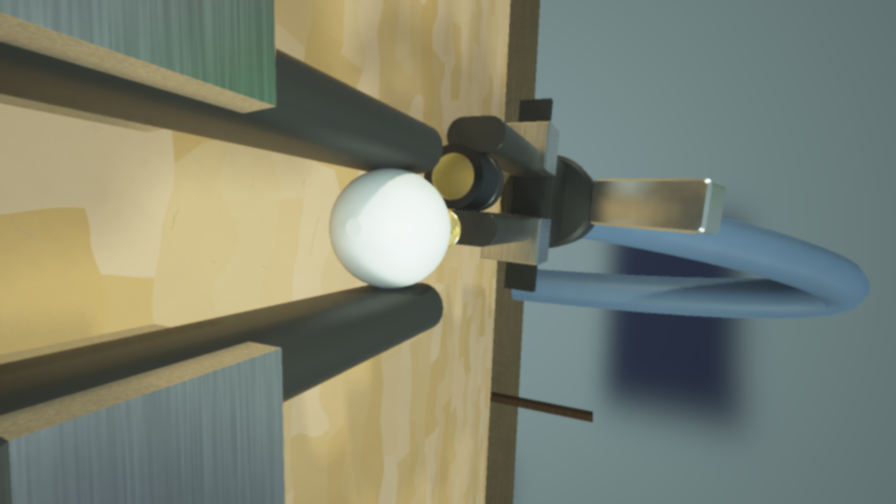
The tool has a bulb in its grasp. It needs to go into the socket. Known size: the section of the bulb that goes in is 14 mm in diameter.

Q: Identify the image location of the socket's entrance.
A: (452, 176)
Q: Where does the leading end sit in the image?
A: (442, 229)
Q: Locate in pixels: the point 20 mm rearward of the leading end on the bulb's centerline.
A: (413, 228)
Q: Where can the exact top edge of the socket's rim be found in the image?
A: (455, 153)
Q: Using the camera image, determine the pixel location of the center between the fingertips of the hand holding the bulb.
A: (405, 228)
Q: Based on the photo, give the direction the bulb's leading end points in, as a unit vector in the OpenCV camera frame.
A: [0.41, -0.03, 0.91]
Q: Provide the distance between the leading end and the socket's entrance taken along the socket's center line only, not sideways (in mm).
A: 1
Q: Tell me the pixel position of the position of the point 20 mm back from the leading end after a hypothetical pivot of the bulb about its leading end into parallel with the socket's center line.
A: (411, 229)
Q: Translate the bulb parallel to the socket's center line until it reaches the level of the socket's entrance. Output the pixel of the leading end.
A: (443, 229)
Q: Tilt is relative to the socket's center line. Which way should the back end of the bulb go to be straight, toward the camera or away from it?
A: Away from the camera, by 2°.
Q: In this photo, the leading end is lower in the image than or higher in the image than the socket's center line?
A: lower
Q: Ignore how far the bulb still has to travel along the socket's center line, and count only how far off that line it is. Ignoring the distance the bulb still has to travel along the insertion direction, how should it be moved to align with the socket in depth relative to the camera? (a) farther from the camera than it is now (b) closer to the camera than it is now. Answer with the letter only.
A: b
